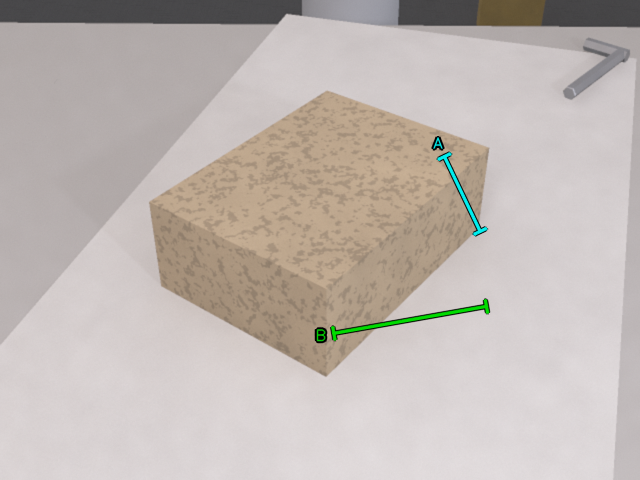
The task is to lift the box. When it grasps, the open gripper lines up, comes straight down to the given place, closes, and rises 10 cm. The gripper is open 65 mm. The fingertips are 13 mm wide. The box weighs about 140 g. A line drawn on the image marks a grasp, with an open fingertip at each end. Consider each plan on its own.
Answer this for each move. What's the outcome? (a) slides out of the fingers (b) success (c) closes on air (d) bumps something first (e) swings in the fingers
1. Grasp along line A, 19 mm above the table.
a
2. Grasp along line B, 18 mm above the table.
d
